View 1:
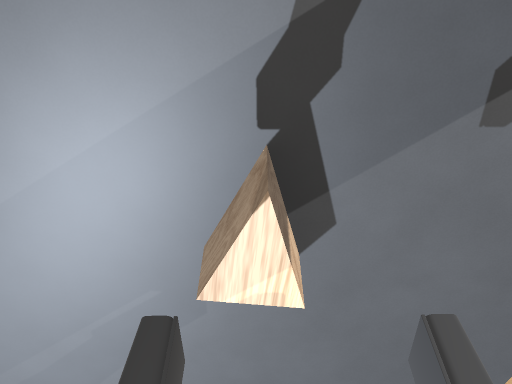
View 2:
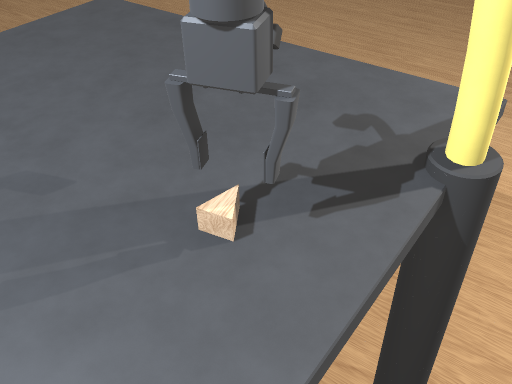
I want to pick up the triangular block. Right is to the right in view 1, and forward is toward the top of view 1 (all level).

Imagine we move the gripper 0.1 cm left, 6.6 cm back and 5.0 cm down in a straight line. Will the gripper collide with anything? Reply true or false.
false
